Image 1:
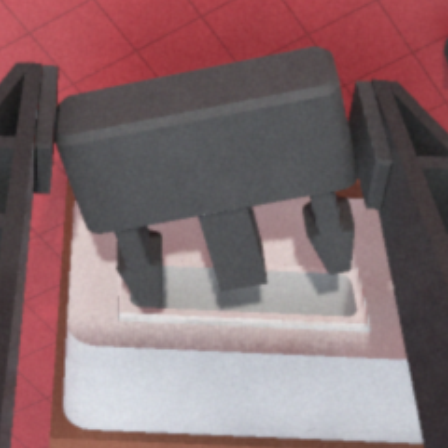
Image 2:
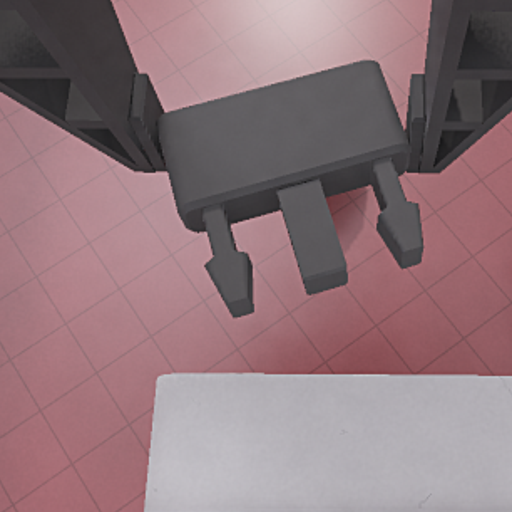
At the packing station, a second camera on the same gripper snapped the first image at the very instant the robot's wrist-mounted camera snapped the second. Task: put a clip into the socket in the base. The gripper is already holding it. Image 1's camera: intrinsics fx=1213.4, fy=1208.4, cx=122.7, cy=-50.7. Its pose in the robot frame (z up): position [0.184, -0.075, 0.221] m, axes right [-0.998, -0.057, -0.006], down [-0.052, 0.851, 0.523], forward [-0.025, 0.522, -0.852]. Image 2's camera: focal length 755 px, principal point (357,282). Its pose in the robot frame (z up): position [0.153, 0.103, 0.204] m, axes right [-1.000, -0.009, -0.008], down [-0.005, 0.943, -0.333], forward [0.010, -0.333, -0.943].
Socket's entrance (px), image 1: (242,290)
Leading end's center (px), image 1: (242,270)
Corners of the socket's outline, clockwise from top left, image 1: (129,264), (350,274), (359,317), (129,306)
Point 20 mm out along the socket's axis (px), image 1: (256,201)
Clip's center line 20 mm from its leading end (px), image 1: (215,174)
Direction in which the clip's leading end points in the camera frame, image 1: [0.25, 0.83, 0.50]
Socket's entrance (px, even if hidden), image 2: (340,382)
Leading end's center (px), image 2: (327,282)
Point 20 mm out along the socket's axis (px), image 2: (342,269)
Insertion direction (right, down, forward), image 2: [-0.01, 0.94, -0.33]
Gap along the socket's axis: 14 mm
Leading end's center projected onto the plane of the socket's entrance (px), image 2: (325,369)
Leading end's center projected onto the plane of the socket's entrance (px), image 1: (233,333)
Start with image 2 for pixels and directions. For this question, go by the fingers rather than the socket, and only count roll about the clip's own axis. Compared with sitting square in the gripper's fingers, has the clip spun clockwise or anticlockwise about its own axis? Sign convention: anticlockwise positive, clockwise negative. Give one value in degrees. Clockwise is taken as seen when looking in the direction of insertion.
-0.1
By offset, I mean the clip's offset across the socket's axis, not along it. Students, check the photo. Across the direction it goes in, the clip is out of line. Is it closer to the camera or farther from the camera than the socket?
Closer
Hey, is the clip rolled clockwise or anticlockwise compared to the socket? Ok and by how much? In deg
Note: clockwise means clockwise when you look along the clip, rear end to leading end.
Anticlockwise, 0.1 deg
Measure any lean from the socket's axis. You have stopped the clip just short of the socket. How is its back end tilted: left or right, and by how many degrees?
Left, 17.6°
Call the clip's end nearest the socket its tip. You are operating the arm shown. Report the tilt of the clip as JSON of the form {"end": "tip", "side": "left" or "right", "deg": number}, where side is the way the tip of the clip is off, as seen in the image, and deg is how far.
{"end": "tip", "side": "right", "deg": 17.6}
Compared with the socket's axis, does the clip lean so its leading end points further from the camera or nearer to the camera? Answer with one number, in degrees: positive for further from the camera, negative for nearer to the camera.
-1.1
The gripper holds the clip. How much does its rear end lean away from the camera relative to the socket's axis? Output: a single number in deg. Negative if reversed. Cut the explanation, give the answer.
1.1
